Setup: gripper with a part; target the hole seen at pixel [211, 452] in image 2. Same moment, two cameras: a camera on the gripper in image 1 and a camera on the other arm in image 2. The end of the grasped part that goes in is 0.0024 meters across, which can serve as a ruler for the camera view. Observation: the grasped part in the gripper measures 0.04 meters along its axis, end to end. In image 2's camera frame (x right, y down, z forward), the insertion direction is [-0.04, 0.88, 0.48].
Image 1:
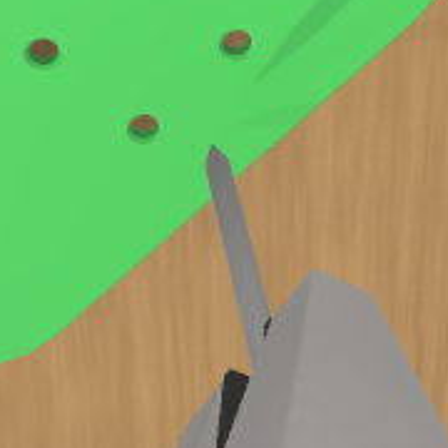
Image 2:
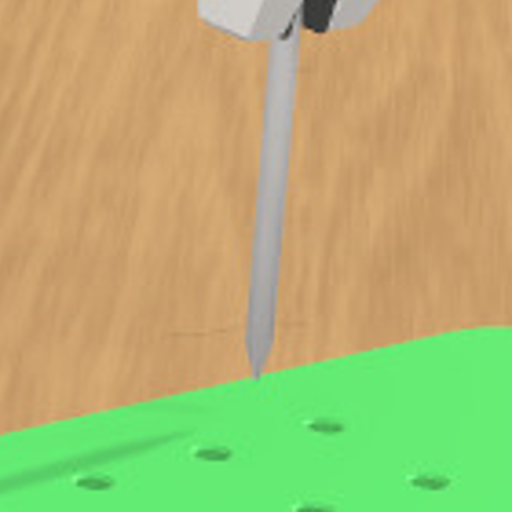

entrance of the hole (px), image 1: [237, 44]
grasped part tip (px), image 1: [212, 145]
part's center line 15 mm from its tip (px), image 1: [234, 234]
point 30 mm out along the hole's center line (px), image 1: [278, 245]
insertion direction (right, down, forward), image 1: [-0.18, -0.47, 0.86]
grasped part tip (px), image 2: [255, 380]
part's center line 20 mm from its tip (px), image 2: [274, 165]
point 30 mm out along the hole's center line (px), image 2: [256, 113]
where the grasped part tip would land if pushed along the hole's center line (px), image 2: [251, 414]
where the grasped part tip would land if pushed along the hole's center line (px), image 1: [209, 127]

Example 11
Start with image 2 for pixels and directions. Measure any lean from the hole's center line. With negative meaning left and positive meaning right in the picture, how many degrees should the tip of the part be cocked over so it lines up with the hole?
-3°

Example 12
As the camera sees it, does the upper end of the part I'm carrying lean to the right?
No

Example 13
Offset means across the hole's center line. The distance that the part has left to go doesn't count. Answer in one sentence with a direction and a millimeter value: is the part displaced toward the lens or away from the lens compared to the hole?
It is displaced 9.3 mm away from the lens.

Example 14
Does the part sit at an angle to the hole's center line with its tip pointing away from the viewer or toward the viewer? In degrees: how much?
4 degrees away

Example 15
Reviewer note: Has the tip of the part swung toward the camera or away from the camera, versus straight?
The tip has swung 4° away from the camera.

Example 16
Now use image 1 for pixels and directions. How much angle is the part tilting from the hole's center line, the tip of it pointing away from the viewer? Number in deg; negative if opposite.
4
